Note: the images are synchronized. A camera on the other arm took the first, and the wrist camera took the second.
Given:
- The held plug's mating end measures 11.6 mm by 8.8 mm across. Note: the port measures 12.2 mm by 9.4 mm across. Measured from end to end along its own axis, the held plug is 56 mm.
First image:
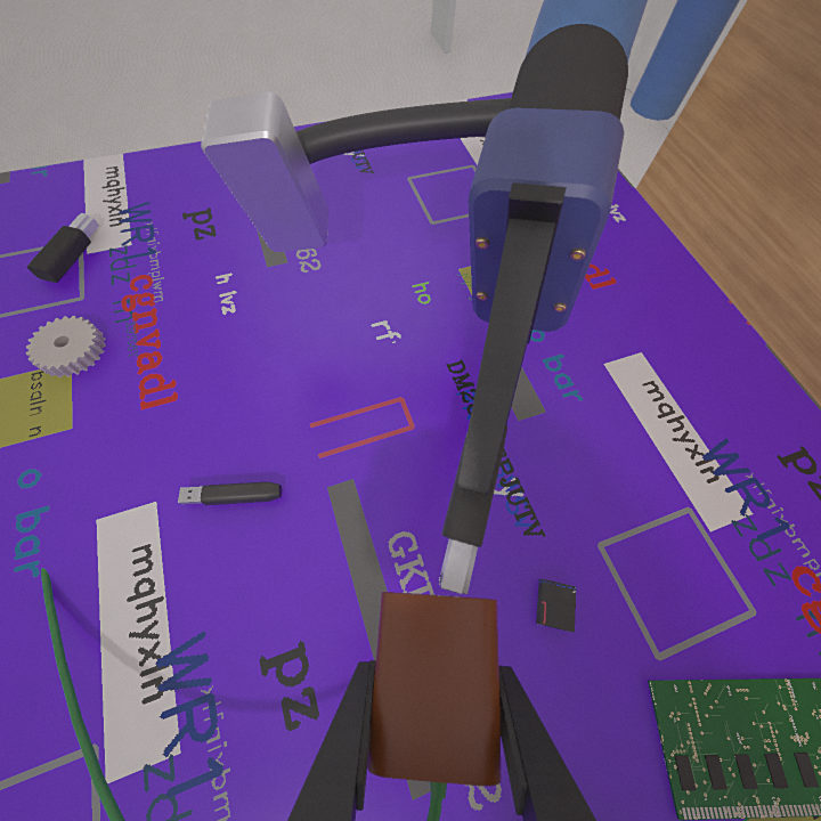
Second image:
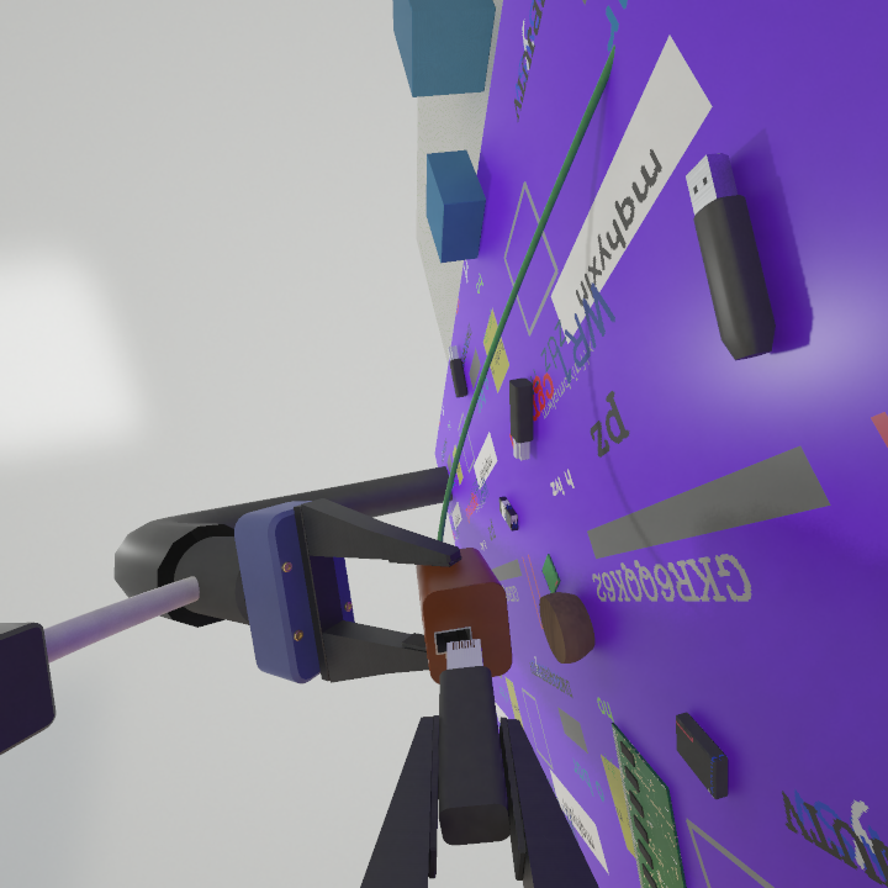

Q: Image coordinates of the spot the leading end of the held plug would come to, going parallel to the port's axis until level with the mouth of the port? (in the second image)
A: (463, 644)
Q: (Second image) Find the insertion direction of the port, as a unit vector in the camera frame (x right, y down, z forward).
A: [-0.12, -0.06, 0.99]
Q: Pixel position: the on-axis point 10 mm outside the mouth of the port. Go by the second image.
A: (457, 655)
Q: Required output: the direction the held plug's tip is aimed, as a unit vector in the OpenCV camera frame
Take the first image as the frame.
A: [-0.27, 0.93, -0.25]
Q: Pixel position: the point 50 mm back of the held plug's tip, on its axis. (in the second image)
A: (473, 798)
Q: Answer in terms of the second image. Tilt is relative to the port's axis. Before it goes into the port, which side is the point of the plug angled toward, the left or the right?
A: It's angled toward the right.
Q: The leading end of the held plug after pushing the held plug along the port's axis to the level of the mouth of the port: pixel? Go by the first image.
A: (449, 596)
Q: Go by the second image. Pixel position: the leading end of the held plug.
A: (464, 648)
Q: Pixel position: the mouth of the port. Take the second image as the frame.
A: (453, 640)
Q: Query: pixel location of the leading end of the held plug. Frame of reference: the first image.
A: (449, 588)
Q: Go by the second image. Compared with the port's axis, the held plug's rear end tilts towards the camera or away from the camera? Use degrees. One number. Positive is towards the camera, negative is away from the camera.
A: -11
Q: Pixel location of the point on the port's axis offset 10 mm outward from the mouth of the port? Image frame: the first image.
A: (444, 561)
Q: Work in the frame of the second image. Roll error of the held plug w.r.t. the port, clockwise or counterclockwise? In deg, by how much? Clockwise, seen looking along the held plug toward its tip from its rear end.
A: counterclockwise, 3 degrees
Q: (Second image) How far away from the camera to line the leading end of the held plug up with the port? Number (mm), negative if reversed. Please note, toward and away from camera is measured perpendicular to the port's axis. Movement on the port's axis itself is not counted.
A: -3
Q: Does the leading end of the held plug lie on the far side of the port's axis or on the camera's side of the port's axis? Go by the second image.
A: far side
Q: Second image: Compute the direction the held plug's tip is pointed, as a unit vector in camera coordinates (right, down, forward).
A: [0.00, -0.28, 0.96]
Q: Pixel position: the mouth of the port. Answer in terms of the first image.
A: (443, 595)
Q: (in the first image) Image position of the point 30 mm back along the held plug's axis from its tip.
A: (471, 496)
